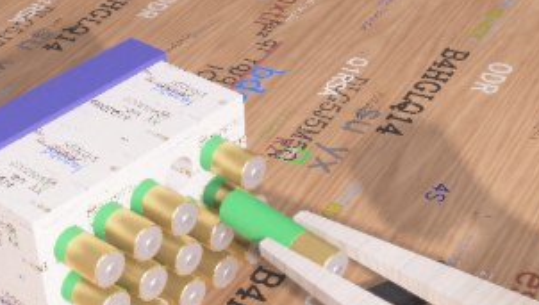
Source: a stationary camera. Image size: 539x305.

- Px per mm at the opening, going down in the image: 2.6
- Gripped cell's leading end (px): (232, 206)
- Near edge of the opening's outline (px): (168, 169)
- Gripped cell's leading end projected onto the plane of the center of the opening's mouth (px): (178, 178)
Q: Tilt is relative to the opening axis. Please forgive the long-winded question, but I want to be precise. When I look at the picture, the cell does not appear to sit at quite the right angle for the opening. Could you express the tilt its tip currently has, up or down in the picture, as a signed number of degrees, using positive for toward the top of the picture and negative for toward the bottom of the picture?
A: +4°
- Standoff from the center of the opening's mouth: 28 mm
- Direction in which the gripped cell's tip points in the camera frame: [-0.66, -0.42, 0.62]
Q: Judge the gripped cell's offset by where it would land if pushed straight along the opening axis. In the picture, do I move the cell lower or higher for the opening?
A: Move it higher in the picture.
